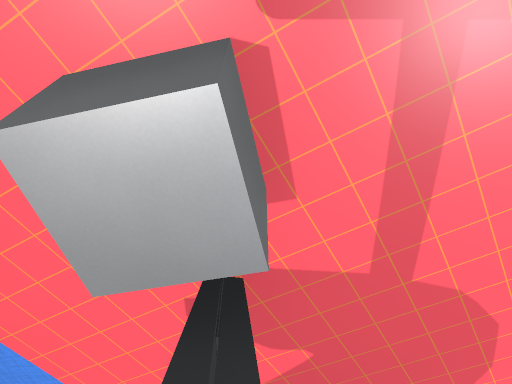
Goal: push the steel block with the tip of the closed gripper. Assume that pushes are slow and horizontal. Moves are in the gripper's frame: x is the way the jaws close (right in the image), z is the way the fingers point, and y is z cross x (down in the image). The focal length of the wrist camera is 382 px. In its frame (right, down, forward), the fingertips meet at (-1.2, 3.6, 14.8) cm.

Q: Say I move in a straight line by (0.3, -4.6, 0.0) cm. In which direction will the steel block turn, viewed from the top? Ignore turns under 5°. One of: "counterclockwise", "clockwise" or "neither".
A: counterclockwise

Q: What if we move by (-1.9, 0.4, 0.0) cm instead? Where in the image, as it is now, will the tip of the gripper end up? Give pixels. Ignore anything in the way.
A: (176, 292)

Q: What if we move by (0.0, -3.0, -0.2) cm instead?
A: (221, 231)
